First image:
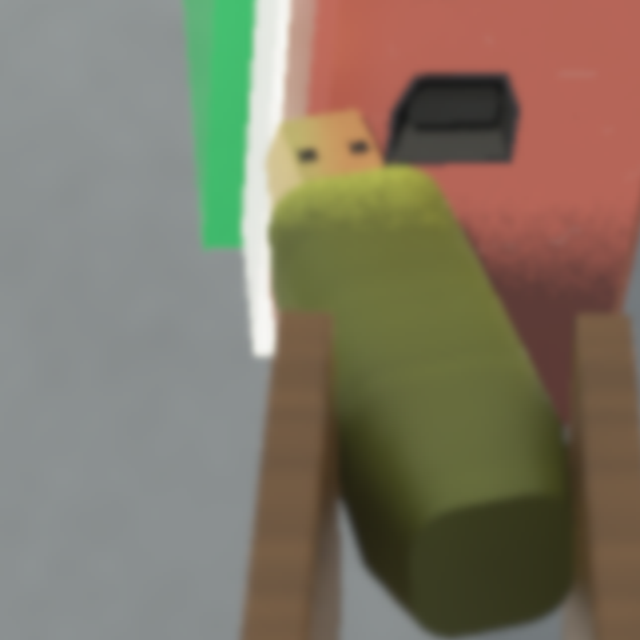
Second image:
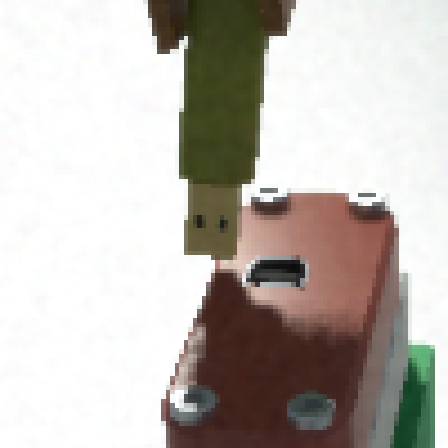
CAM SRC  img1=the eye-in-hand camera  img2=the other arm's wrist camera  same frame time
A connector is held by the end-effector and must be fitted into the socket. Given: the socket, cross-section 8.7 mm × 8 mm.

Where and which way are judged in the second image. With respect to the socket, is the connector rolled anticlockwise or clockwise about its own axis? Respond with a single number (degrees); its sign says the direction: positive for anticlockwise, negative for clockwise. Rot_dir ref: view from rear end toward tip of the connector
+5
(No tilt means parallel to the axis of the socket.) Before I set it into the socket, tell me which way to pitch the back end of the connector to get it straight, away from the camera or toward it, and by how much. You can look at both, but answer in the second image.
Toward the camera by 14°
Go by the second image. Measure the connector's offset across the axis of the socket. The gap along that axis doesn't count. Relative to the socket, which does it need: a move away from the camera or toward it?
toward
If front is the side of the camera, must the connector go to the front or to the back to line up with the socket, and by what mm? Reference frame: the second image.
To the front, 1.6 mm.
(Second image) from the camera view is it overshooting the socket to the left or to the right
to the left
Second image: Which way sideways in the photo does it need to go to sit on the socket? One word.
right
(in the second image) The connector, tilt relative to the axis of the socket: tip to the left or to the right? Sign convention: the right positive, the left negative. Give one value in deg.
-8
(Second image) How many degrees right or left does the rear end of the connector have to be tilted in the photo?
8° left.
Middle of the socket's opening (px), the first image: [454, 119]
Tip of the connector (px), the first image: [320, 159]
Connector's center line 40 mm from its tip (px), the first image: [467, 506]
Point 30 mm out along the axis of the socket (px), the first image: [525, 450]
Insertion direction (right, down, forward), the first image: [-0.14, -0.65, 0.75]
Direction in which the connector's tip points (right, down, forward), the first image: [-0.25, -0.42, 0.88]
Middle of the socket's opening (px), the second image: [277, 271]
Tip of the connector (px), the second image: [210, 252]
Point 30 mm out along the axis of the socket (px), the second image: [267, 95]
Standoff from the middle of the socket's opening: 3.2 mm
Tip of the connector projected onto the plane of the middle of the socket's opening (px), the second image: [212, 270]
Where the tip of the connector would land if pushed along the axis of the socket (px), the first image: [316, 128]
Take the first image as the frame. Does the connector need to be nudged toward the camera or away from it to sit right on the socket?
Away from it
